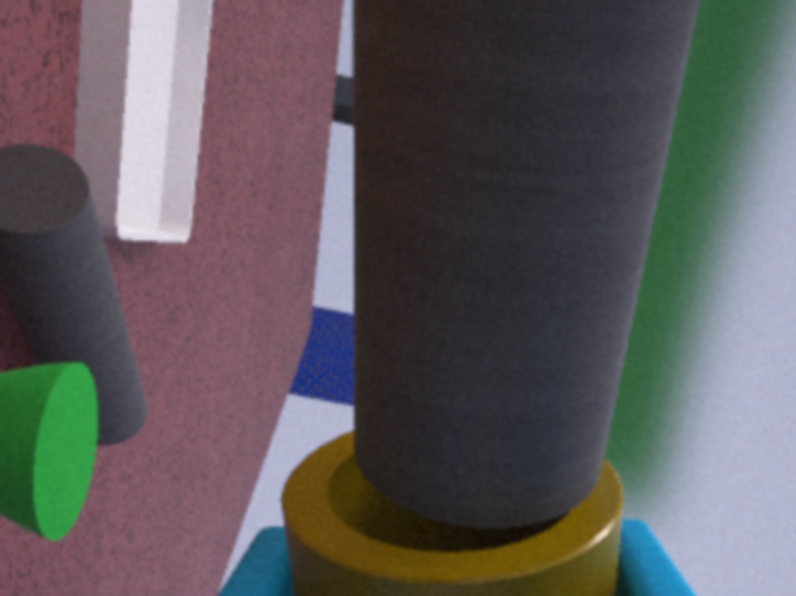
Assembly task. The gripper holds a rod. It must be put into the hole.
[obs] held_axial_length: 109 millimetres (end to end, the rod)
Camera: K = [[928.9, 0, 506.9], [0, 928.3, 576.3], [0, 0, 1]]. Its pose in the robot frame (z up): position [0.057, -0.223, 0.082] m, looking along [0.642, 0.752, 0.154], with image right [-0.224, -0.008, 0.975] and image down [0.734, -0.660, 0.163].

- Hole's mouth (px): (453, 483)
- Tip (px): (478, 450)
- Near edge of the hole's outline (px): (453, 552)
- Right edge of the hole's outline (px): (578, 482)
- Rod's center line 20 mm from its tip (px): (494, 298)
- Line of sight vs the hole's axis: 60.9°
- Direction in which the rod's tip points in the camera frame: [-0.11, 0.75, 0.66]
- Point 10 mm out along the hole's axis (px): (451, 409)
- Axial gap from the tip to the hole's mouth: 4.0 mm
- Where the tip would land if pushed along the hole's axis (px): (478, 479)
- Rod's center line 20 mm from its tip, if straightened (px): (477, 289)
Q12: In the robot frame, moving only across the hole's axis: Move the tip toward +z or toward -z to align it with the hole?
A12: -z
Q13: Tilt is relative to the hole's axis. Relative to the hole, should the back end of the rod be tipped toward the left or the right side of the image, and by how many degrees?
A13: Toward the left side, 5.1 degrees
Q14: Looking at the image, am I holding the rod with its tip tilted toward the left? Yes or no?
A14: Yes
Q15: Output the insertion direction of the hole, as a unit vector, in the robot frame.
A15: [0.97, -0.11, 0.21]
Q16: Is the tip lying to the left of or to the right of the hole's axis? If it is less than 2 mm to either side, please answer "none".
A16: Right
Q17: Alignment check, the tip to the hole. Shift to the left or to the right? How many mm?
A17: 3.2 mm left
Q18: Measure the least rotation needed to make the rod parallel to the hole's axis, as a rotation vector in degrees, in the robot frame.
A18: [1, -5, -6]
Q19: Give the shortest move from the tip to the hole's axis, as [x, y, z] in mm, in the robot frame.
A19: [0.5, -1.1, -3.1]
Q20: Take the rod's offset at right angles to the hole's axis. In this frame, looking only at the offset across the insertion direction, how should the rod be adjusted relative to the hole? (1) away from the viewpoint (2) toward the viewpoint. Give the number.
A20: 2
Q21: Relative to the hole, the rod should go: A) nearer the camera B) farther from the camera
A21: A
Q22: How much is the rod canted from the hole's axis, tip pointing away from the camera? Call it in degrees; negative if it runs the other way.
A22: +6.6
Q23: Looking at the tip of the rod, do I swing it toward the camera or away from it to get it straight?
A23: Toward
